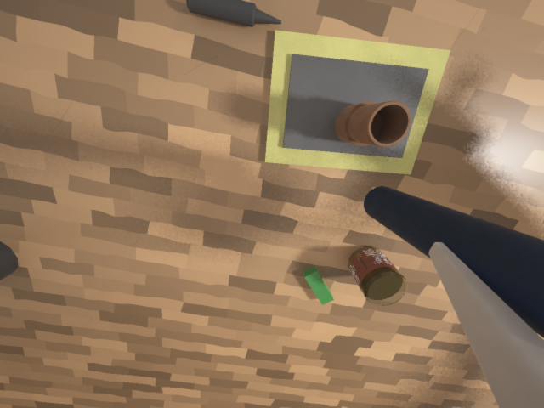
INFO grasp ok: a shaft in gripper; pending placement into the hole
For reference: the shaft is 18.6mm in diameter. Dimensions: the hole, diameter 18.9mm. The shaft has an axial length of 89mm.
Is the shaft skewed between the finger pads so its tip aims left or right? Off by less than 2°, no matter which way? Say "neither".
neither
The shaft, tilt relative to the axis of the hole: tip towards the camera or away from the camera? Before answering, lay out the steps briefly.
Tip at (379, 202)
50 mm back along its center line: (451, 238)
If it were straight, that would be at (450, 252)
The difference has a component of 7.2 px towards the camera
At about 2.59 px/mm, that's 7.2 / 2.59 = 2.8 mm
Its back end leans asin(2.8 / 50) = 3° that way, so its tip points away from the camera
Final answer: away
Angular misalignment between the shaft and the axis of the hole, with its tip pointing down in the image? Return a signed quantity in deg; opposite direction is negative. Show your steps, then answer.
Tip at (379, 202)
50 mm back along its center line: (451, 238)
If it were straight, that would be at (450, 252)
The difference has a component of 13.6 px up in the image
At about 2.99 px/mm, that's 13.6 / 2.99 = 4.5 mm
Its back end leans asin(4.5 / 50) = 5° that way, so its tip points down in the image
Final answer: +5
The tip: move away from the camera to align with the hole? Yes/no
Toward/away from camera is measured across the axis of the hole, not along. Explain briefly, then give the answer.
Tip at (379, 202), hole at (389, 124)
Gap along the axis ≈ 3.1 mm
Pushed straight in, it lands at (376, 200)
Its miss has a component of 23.2 px away from the camera
Scale that way ≈ 1.72 px/mm
Offset = 23.2 / 1.72 = 13.5 mm
Final answer: no
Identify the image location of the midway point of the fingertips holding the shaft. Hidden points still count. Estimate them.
(468, 247)
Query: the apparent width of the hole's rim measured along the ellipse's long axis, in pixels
42
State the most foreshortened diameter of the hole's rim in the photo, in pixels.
34
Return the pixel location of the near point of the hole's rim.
(373, 118)
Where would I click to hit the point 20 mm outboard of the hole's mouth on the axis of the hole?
(415, 125)
